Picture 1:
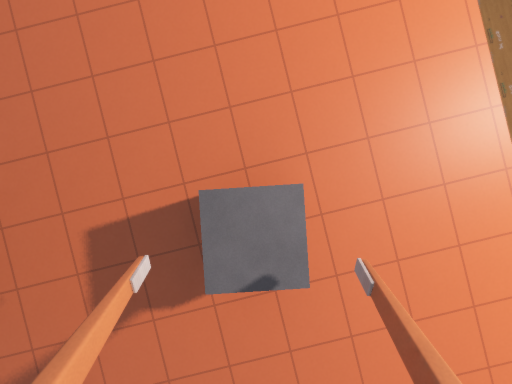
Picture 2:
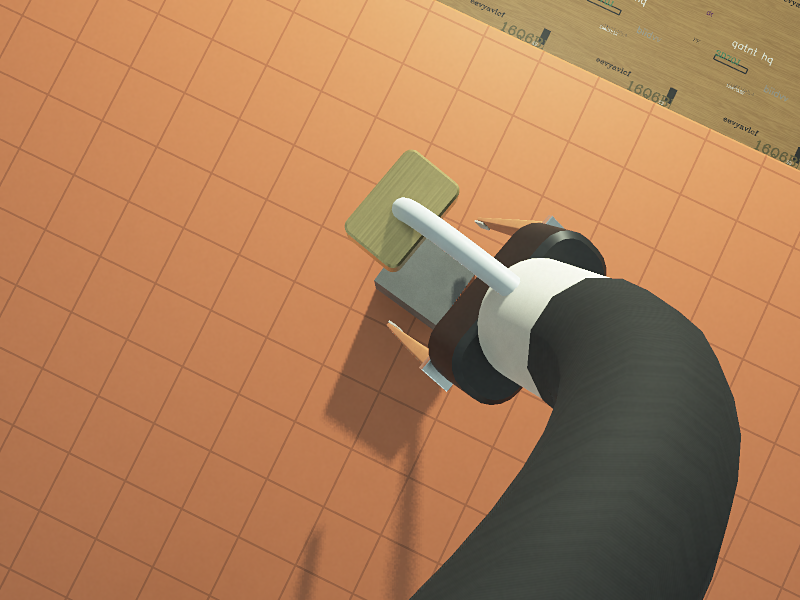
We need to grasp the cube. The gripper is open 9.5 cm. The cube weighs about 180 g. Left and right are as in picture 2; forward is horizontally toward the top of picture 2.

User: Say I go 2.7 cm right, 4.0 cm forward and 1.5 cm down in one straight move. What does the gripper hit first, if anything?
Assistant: Nothing
